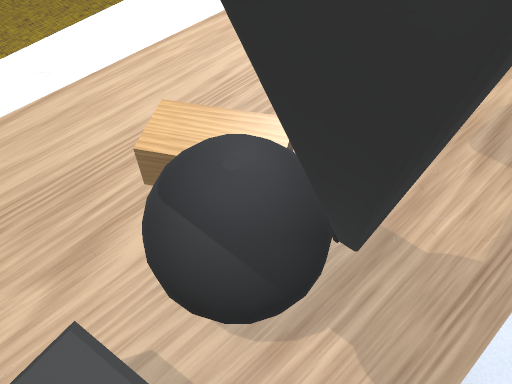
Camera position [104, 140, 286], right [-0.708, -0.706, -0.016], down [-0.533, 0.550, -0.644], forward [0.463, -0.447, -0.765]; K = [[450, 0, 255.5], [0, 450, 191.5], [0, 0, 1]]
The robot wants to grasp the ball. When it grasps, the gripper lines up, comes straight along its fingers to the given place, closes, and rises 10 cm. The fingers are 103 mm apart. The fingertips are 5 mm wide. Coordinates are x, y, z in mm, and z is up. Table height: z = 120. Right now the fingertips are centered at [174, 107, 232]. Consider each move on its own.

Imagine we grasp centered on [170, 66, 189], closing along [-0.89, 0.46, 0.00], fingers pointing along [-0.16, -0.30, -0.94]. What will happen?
The fingers miss it, and close on air.

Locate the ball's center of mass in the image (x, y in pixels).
[237, 227]

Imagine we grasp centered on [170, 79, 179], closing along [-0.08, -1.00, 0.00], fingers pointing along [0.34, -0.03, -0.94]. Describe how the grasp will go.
It slips out of the fingers as they lift.

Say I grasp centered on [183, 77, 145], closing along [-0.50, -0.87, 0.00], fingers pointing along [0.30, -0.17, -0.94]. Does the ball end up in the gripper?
Yes.
